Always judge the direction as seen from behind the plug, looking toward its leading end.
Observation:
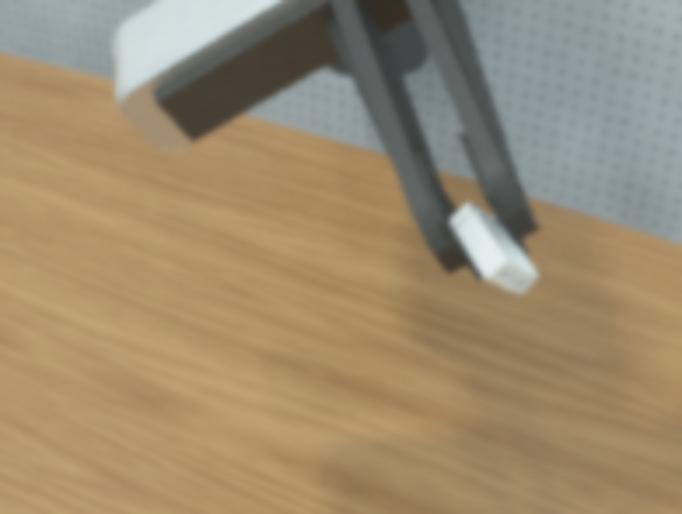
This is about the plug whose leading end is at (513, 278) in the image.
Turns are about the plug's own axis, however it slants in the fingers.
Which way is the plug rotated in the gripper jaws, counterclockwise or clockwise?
clockwise
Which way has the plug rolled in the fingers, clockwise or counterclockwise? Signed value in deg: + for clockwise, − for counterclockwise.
17
